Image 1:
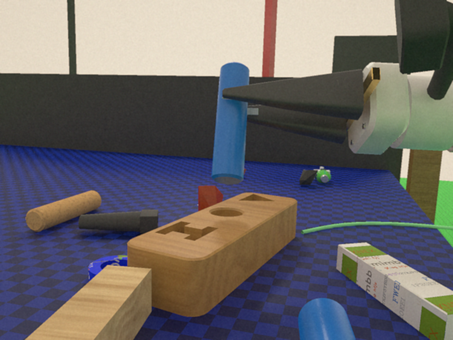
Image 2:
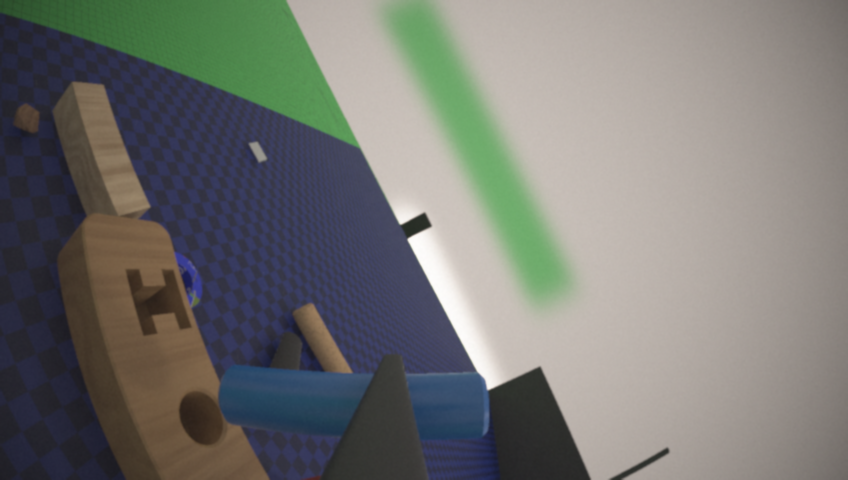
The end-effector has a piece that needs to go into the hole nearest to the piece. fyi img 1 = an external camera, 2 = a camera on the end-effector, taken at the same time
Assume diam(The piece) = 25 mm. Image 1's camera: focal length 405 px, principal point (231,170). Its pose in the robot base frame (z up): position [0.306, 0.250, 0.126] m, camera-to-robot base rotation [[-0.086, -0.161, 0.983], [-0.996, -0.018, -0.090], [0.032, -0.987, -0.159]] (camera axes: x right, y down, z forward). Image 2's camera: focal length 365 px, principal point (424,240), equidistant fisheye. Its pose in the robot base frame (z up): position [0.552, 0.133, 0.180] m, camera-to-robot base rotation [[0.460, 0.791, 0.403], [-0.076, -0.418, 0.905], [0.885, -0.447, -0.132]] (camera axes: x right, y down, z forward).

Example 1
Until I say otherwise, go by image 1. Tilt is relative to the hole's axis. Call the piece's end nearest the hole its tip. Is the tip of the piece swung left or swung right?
It's swung left.
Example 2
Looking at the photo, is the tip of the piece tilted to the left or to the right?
To the left.
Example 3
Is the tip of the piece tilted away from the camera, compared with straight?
No
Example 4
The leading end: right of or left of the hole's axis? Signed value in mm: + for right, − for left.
-0.4
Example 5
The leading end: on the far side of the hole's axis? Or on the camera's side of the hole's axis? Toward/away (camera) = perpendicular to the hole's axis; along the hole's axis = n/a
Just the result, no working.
Camera's side
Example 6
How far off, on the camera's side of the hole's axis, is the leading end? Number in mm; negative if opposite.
+6.0
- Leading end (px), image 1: (227,180)
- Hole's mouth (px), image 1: (226,211)
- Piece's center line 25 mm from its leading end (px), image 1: (229,150)
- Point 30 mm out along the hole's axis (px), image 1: (227,175)
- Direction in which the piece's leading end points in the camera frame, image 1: [-0.06, 0.95, -0.30]
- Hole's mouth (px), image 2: (203,417)
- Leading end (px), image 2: (231,394)
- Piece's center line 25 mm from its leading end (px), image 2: (286,401)
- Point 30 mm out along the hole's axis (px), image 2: (246,403)
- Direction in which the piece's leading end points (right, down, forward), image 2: [-1.00, 0.02, 0.01]
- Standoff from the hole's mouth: 26.6 mm
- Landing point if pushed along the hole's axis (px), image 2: (195,407)
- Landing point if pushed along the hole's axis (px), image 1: (226,213)
